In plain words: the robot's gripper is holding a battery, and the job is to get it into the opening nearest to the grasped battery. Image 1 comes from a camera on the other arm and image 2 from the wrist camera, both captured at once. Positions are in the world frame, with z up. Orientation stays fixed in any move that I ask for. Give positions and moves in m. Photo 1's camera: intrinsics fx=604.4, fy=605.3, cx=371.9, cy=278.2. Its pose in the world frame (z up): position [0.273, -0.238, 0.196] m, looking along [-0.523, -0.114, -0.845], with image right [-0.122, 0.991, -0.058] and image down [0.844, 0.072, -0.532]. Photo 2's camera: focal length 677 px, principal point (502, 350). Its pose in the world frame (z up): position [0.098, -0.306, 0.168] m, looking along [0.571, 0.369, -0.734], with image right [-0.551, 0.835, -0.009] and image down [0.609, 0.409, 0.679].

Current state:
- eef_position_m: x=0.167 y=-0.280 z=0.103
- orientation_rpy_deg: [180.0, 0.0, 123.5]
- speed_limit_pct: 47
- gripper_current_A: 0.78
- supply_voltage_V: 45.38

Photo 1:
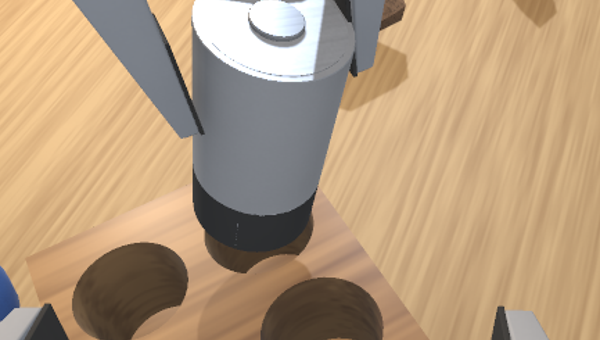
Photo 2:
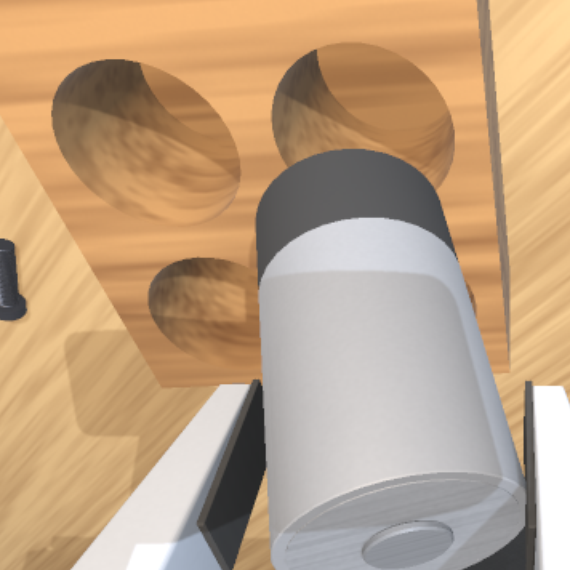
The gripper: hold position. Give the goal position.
x=0.167 y=-0.280 z=0.103

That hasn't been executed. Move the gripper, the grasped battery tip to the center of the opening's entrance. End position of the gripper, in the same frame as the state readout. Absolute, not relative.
x=0.161 y=-0.284 z=0.083

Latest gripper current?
0.78 A
